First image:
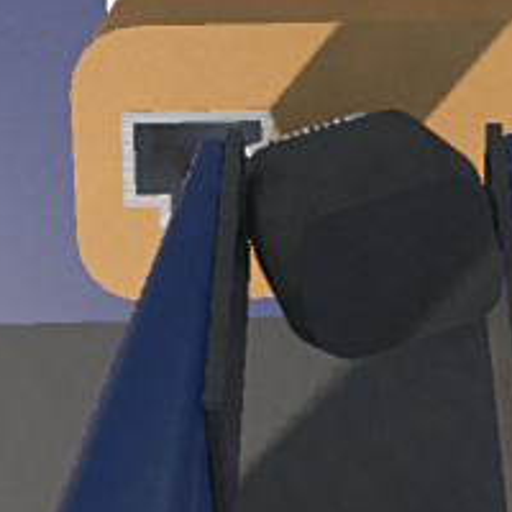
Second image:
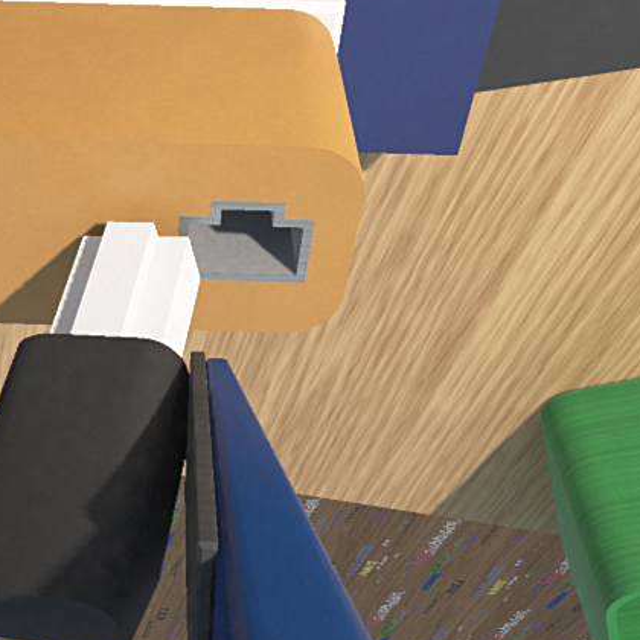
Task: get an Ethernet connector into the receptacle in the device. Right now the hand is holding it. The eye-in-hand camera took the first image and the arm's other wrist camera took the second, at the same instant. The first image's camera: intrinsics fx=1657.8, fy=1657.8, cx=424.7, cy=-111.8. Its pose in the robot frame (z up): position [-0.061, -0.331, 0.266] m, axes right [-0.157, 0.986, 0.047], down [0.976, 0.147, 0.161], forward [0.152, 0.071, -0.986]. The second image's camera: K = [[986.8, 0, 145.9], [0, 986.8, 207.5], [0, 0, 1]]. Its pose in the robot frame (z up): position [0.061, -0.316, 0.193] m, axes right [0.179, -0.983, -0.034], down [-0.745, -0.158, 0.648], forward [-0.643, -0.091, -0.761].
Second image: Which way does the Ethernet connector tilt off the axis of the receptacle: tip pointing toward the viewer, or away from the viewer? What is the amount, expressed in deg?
toward, 7 degrees
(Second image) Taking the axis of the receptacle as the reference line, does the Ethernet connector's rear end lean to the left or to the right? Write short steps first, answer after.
Tip at (142, 255)
30 mm back along its center line: (67, 513)
If it were straight, that would be at (129, 499)
The difference has a component of 65.4 px to the left
At about 11.6 px/mm, that's 65.4 / 11.6 = 5.6 mm
Its rear end leans asin(5.6 / 30) = 11° that way, so its tip points to the right
Answer: left
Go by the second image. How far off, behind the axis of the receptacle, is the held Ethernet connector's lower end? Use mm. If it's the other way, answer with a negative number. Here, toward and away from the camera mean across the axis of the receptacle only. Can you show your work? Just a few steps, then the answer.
The second image: tip at (142, 255), receptacle at (243, 250)
The first image: tip at (313, 161), receptacle at (198, 158)
Let g be the gap along the axis, d the offset away from the second image's camera, and s the offset to the right in the second image
s ≈ -10.9 mm
In the second image it looks 0.0 mm out along the axis: 0.68 g + 0.73 d + 0.05 s = 0.0
In the first image it looks -2.3 mm out along the axis: 0.33 g - 0.89 d + 0.31 s = -2.3
Solving: g = 1.5 mm, d = -0.7 mm
Answer: -0.7
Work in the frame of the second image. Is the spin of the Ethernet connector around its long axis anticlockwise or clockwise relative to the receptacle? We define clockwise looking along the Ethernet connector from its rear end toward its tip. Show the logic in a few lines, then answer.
Across its tip, its midline runs from (92, 254) to (194, 256)
Matched to the receptacle, that would run from (90, 246) to (195, 264)
So it's rolled about 13° anticlockwise
Answer: anticlockwise
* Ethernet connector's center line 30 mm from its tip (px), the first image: (375, 236)
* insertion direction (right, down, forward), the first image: [-0.05, -0.16, 0.99]
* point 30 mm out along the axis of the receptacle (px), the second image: (258, 489)
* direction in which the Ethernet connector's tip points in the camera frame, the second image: [0.22, -0.72, 0.66]
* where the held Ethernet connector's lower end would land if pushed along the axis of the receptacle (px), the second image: (143, 245)
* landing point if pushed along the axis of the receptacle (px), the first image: (313, 156)
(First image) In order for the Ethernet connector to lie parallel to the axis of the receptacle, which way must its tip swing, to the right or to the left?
right
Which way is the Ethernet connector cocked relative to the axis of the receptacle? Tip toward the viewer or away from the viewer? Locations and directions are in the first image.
away
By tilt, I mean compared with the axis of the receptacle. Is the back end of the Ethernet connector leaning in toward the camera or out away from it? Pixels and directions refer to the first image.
toward
